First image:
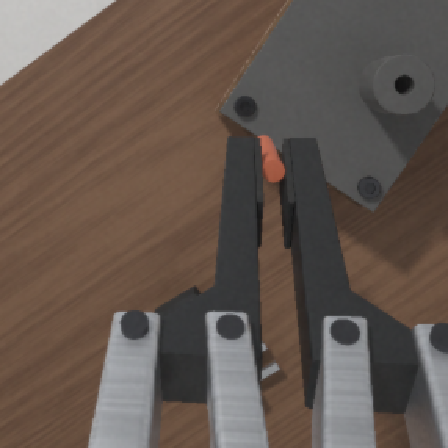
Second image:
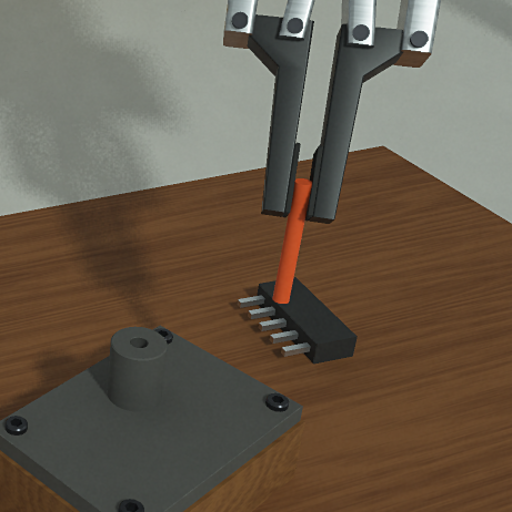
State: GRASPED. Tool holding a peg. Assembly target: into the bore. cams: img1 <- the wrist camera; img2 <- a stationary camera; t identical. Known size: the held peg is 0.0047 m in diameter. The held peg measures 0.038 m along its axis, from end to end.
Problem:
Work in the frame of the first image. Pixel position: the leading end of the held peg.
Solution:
(263, 144)
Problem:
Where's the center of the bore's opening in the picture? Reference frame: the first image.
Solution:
(404, 84)
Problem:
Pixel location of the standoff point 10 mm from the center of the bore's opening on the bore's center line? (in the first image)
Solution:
(415, 84)
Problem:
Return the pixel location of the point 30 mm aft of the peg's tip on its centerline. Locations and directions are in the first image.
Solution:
(270, 164)
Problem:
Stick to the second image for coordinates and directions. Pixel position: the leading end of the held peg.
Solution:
(280, 299)
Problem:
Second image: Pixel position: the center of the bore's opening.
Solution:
(139, 342)
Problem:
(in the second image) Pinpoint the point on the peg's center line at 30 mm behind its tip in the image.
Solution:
(298, 207)
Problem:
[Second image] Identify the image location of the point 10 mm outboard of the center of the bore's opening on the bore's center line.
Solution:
(141, 314)
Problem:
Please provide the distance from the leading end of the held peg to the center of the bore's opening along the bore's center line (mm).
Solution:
12.0 mm
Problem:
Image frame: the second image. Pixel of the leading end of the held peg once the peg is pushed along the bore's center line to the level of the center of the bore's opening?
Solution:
(274, 333)
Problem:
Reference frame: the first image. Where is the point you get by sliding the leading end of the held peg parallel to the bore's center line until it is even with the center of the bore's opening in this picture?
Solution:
(260, 140)
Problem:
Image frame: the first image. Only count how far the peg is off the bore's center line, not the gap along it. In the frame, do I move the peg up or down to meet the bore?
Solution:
up
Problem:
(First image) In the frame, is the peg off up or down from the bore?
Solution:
down
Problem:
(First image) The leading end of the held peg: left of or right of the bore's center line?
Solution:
left
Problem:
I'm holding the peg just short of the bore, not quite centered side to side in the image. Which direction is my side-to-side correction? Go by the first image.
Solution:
Rightward.
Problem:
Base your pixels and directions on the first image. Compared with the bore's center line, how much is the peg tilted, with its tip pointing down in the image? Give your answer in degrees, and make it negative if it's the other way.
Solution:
-3.9
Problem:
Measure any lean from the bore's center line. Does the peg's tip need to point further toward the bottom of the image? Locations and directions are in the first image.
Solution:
Yes
